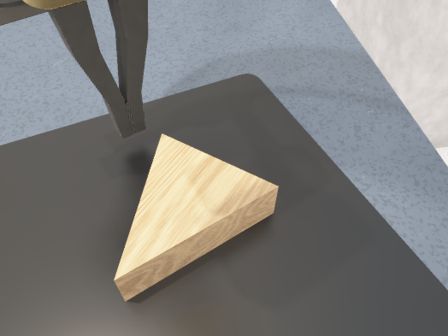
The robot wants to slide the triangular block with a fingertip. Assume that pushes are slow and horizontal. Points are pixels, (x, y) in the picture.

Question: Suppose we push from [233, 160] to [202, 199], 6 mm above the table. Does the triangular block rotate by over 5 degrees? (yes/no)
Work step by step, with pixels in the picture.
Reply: In the picture, it goes mostly down.
The center of mass is at [189, 206]. Projected to the push's height, it's at [189, 213].
The push's line passes through the center of mass.
Pushing down, through the center of mass, slides it with almost no turn.
Answer: no
